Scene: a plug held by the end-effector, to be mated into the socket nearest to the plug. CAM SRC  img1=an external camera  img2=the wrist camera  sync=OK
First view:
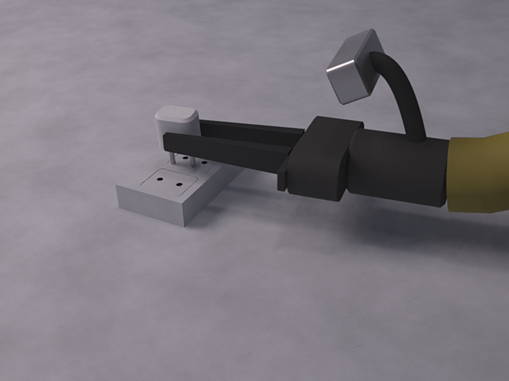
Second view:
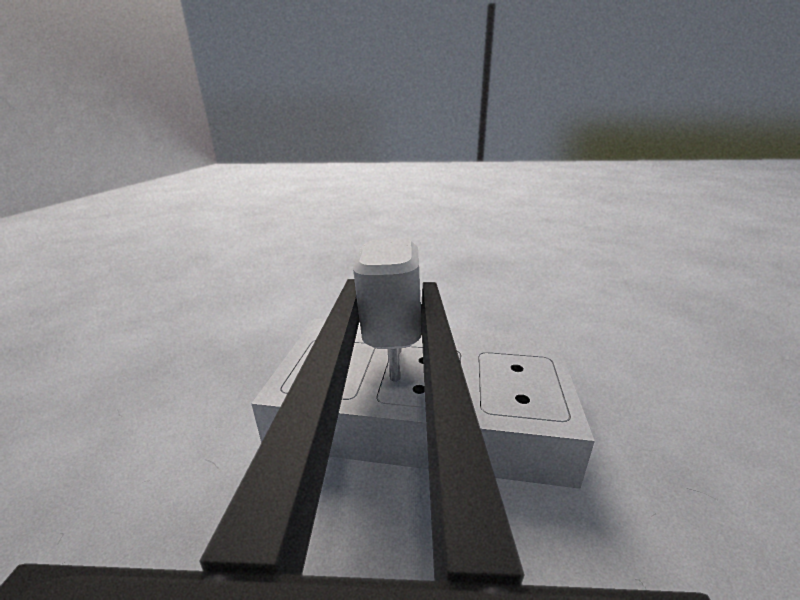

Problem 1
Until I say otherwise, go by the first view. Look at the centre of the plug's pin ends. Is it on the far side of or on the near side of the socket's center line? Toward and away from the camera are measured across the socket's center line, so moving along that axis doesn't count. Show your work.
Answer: The first view: tip at [183, 164], socket at [194, 160]
The second view: tip at [396, 364], socket at [422, 374]
Let g be the gap along the axis, d the offset away from the first view's camera, and s the offset to the right in the first view
s ≈ -10.2 mm
In the first view it looks -3.3 mm out along the axis: 0.87 g + 0.5 d = -3.3
In the second view it looks -11.1 mm across the axis (right is positive): 0.87 d + 0.49 s = -11.1
Solving: g = 0.2 mm, d = -7.0 mm
Final answer: Near side
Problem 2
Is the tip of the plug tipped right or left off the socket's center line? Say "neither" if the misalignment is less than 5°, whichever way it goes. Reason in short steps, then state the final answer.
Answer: Tip at [183, 164]
50 mm back along its center line: [176, 113]
If it were straight, that would be at [178, 111]
The difference has a component of 1.9 px left
At about 1.24 px/mm, that's 1.9 / 1.24 = 1.5 mm
Its rear end leans asin(1.5 / 50) = 2° that way, so its tip points right
Final answer: neither
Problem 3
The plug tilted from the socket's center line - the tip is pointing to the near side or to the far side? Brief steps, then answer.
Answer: Tip at [183, 164]
50 mm back along its center line: [176, 113]
If it were straight, that would be at [178, 111]
The difference has a component of 0.9 px to the near side
At about 0.54 px/mm, that's 0.9 / 0.54 = 1.7 mm
Its rear end leans asin(1.7 / 50) = 2° that way, so its tip points to the far side
Final answer: Far side
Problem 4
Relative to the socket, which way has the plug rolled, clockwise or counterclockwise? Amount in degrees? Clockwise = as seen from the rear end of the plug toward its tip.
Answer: 8° counterclockwise
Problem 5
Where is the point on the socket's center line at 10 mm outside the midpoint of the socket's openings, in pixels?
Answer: [194, 150]
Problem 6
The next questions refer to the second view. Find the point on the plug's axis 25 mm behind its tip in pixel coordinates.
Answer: [391, 313]
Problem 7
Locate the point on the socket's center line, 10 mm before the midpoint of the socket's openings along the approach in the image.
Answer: [422, 354]
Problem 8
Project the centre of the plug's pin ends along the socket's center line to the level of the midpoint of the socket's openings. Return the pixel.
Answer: [396, 365]
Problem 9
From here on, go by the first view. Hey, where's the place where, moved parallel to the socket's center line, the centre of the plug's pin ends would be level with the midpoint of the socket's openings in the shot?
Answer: [183, 165]
